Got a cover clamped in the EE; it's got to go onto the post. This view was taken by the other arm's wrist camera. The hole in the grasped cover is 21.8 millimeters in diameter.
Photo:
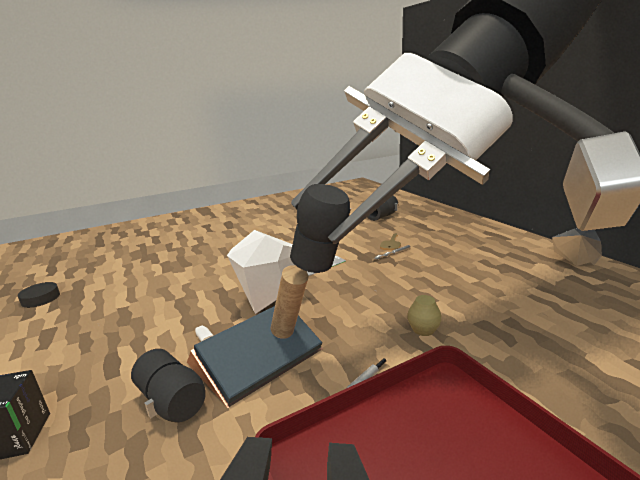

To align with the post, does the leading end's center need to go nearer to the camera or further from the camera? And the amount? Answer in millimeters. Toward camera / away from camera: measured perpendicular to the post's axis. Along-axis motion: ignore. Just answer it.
2 mm nearer
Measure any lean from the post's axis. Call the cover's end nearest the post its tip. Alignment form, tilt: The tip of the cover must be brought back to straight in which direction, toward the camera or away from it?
The tip must be brought back 7° away from the camera.
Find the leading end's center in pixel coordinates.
[311, 259]
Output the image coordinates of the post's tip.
[295, 274]
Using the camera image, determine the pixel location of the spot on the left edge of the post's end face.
[282, 271]
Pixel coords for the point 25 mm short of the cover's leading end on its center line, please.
[318, 230]
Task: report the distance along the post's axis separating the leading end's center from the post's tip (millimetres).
17
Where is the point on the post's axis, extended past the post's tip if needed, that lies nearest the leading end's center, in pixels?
[299, 258]
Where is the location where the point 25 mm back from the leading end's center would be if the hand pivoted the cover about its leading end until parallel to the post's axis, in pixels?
[318, 233]
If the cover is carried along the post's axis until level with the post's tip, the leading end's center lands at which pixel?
[306, 275]
